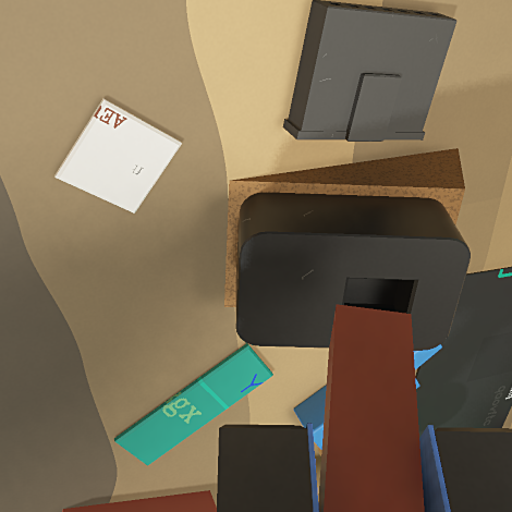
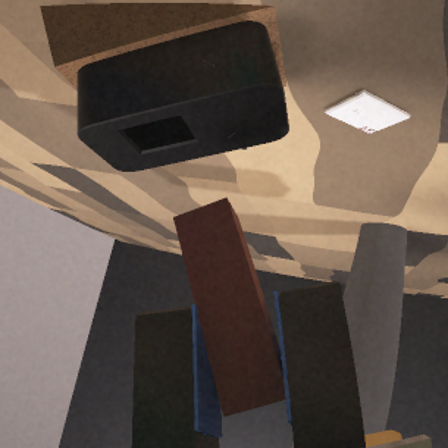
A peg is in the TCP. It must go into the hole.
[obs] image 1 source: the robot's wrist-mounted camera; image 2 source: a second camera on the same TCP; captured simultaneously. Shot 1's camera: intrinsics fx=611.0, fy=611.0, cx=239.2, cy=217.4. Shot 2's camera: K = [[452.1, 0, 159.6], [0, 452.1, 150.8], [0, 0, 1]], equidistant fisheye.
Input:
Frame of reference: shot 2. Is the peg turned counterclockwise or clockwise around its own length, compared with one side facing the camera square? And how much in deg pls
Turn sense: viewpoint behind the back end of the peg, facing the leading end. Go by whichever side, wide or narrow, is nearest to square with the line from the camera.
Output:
Counterclockwise, 9 deg
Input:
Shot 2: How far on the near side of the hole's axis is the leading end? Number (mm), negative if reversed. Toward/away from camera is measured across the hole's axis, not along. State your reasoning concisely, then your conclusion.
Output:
Shot 2: leading end at (207, 217), hole at (159, 136)
Shot 1: leading end at (368, 333), hole at (376, 307)
Let g be the gap along the axis, d the offset away from shot 2's camera, and s the offset to the right in shot 2
s ≈ 8.9 mm
In shot 2 it looks 20.7 mm out along the axis: 0.9 g + 0.44 d - 0.02 s = 20.7
In shot 1 it looks 4.2 mm out along the axis: 0.65 g - 0.62 d - 0.43 s = 4.2
Solving: g = 19.5 mm, d = 7.5 mm
Final answer: -7.5
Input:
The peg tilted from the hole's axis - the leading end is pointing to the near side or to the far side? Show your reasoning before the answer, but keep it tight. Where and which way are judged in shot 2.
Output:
If it were straight, the peg would be seen about 75° from end-on
It's seen about 65° from end-on
Its back end leans 75 - 65 = 10° to the near side, so its leading end points to the far side
Final answer: Far side
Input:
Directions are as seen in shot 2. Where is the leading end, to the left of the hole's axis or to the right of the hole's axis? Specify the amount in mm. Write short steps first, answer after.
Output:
Leading end at (207, 217), hole at (159, 136)
Gap along the axis ≈ 19.5 mm
Pushed straight in, it lands at (197, 144)
Its miss has a component of 35.8 px right
Scale that way ≈ 4.01 px/mm
Offset = 35.8 / 4.01 = 8.9 mm
Final answer: Right, 8.9 mm
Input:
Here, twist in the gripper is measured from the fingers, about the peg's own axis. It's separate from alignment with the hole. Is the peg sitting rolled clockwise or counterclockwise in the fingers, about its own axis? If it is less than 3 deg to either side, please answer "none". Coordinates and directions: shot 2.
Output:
none
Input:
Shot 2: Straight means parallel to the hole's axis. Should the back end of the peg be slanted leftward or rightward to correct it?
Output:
It should be slanted leftward.
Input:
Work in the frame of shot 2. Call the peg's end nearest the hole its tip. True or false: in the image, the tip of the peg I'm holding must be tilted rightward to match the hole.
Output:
True
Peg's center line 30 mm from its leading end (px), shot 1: (367, 487)
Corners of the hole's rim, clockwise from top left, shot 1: (348, 279), (415, 281), (403, 332), (340, 330)
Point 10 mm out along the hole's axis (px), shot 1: (386, 337)
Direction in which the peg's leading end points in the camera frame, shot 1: [0.17, -0.62, 0.77]
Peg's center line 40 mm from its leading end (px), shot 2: (253, 379)
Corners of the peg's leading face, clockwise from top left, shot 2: (172, 217), (226, 197), (238, 217), (189, 235)
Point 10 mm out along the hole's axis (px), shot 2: (164, 174)
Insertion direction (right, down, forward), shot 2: [-0.10, -0.91, 0.41]
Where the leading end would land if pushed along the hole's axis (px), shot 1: (351, 272)
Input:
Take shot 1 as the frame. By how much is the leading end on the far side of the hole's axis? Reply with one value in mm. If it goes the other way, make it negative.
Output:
-11.2
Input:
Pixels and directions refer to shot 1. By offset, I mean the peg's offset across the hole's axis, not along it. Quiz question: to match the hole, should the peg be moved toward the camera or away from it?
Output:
Away from it
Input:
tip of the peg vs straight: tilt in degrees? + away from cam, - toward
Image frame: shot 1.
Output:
-4°
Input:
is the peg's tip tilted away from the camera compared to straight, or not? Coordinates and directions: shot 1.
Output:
no
